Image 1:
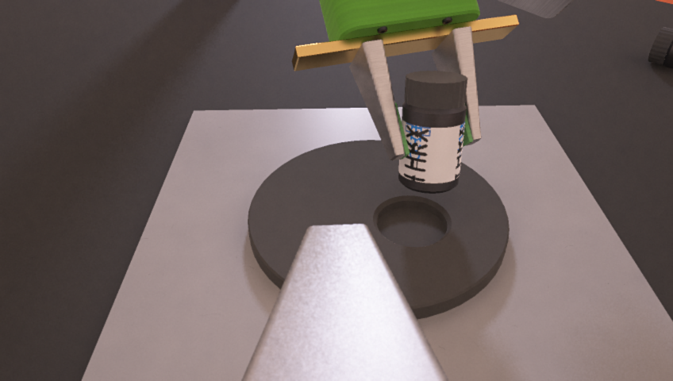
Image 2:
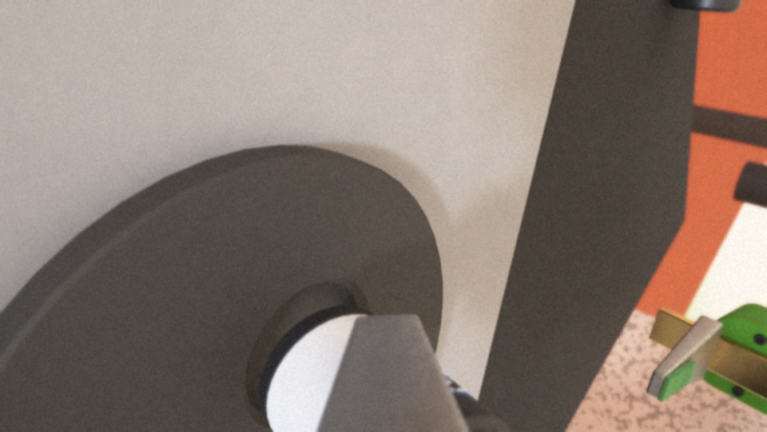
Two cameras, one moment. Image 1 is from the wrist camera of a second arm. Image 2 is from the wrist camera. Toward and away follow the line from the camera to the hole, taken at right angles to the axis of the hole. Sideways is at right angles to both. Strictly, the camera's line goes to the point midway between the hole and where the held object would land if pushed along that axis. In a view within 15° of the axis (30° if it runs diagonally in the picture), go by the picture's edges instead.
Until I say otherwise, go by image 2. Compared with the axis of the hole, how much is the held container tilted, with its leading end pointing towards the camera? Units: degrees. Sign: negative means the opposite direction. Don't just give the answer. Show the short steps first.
If it were straight, the held container would be seen about 55° from end-on
It's seen about 44° from end-on
Its tail end leans 55 - 44 = 11° closer to the camera, so its leading end points farther from the camera
So: -11
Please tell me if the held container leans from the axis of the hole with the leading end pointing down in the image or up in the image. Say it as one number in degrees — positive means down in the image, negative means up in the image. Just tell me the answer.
-8
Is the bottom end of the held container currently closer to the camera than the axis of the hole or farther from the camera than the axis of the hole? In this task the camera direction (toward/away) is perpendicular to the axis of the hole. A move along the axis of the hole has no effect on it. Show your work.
Image 2: leading end at (322, 366), hole at (312, 353)
Image 1: leading end at (428, 183), hole at (411, 219)
Let g be the gap along the axis, d the offset away from image 2's camera, and s the offset downward in image 2
s ≈ 1.1 mm
In image 2 it looks 3.4 mm out along the axis: 0.8 g + 0.6 d = 3.4
In image 1 it looks 19.7 mm out along the axis: 0.76 g - 0.56 d + 0.33 s = 19.7
Solving: g = 14.9 mm, d = -14.3 mm
So: closer
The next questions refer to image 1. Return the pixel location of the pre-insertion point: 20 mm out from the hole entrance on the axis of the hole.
(415, 189)
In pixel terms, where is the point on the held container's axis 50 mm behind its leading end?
(435, 86)
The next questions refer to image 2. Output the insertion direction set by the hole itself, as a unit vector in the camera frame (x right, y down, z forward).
[-0.73, -0.32, 0.60]
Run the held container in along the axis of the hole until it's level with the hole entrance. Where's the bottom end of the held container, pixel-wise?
(278, 335)
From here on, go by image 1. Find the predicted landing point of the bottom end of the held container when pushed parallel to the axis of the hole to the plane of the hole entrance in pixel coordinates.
(425, 205)
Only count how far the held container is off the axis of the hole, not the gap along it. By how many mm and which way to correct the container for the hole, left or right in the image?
6.1 mm left
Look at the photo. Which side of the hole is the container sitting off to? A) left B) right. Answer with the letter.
B
